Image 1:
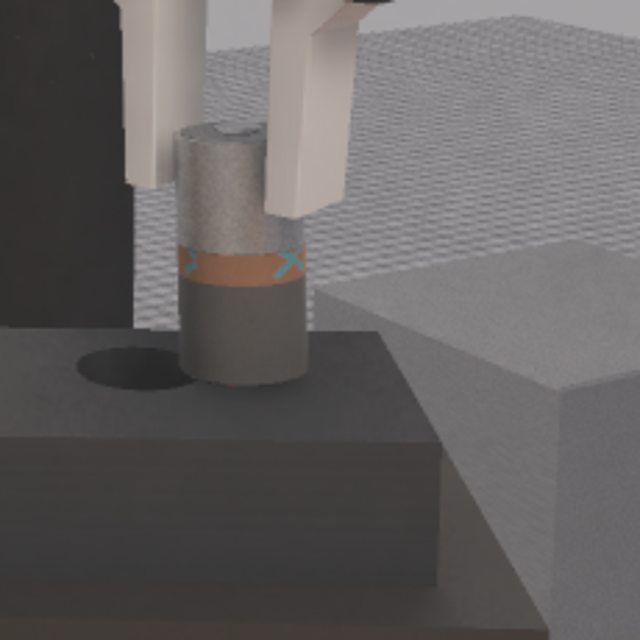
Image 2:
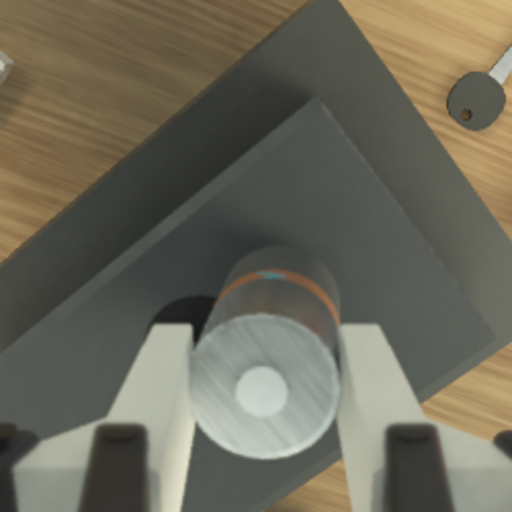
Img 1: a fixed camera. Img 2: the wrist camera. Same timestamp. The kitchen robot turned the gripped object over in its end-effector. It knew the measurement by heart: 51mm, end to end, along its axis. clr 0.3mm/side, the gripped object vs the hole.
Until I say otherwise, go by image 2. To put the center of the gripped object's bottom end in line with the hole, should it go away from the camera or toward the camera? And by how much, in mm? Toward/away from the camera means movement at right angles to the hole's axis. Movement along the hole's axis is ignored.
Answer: 14 mm away
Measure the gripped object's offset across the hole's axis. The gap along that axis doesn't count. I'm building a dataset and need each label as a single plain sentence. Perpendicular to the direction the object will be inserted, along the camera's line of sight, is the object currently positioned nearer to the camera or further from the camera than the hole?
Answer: It is positioned nearer to the camera.
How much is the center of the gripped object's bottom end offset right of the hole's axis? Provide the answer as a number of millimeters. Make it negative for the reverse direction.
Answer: 16
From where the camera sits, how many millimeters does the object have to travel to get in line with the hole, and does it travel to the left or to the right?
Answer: 16 mm, to the left
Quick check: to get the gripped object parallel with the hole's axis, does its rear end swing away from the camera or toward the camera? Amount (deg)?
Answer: 1 degree away
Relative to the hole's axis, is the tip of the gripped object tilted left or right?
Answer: Right
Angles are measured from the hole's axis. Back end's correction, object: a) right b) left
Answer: a
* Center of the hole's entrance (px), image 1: (139, 368)
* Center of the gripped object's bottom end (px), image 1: (243, 368)
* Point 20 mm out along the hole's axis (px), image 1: (140, 276)
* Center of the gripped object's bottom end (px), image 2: (280, 302)
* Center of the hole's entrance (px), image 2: (201, 351)
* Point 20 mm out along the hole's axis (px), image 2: (193, 386)
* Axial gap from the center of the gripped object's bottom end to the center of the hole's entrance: 1 mm
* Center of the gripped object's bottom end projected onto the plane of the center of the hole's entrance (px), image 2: (280, 301)
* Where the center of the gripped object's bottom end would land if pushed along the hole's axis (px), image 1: (243, 372)
